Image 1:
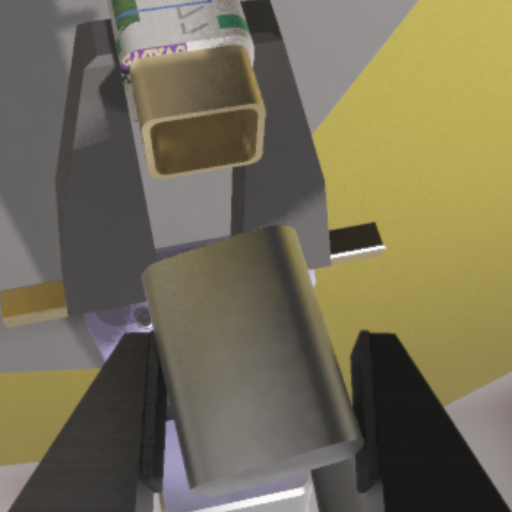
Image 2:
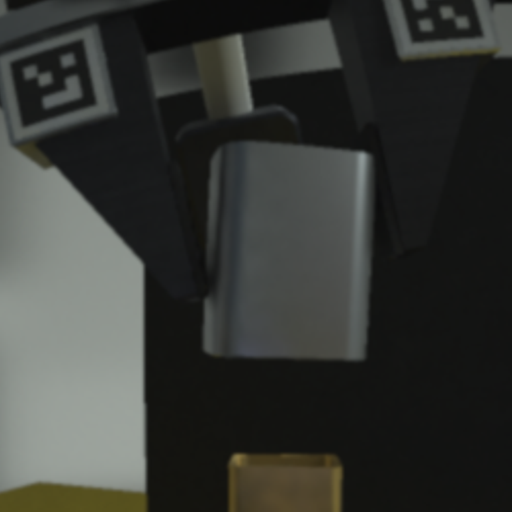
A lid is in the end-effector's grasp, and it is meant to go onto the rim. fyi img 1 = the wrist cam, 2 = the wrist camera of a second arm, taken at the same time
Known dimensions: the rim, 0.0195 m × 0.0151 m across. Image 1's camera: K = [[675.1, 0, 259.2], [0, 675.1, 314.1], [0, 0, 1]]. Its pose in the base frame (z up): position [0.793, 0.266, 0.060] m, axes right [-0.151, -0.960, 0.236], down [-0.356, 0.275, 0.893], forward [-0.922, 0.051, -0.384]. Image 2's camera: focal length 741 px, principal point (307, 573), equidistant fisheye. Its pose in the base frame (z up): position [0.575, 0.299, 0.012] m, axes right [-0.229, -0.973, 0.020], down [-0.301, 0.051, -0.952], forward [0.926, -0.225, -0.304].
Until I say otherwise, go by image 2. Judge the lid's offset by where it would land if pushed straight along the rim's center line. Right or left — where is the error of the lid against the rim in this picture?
Left

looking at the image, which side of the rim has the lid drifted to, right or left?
left

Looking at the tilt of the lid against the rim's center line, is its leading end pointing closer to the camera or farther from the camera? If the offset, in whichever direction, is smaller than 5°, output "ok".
ok

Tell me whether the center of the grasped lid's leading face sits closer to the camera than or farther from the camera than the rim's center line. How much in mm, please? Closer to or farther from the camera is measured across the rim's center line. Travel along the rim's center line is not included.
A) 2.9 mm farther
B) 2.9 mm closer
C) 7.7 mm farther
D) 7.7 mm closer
D

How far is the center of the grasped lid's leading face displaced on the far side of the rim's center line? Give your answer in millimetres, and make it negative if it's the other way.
-7.7

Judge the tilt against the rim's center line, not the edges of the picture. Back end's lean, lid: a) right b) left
a

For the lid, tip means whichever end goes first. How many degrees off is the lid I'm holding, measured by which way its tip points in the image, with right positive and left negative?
-2°

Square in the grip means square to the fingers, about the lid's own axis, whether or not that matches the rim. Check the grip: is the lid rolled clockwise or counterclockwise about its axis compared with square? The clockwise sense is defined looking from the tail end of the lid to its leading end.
counterclockwise

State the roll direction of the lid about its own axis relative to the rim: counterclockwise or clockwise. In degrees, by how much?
13° counterclockwise

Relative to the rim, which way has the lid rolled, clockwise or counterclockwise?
counterclockwise
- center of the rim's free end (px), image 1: (205, 143)
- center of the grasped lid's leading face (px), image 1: (225, 268)
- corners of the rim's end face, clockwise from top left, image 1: (140, 121), (266, 101), (261, 162), (150, 181)
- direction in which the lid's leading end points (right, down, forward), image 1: [-0.26, -0.90, 0.34]
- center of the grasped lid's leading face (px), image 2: (281, 354)
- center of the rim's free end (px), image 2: (285, 460)
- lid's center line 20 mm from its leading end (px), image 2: (287, 235)
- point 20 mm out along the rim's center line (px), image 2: (286, 348)
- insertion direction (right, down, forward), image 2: [-0.02, 0.95, 0.30]
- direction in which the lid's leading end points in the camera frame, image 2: [-0.05, 0.94, 0.34]
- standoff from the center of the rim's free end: 18.9 mm
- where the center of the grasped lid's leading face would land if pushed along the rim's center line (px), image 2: (280, 467)
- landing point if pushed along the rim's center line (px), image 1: (201, 172)

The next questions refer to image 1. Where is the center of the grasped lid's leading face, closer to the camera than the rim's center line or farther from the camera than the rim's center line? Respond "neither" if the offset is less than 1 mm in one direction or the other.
farther

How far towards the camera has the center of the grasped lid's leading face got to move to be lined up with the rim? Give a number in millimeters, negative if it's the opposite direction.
7.6
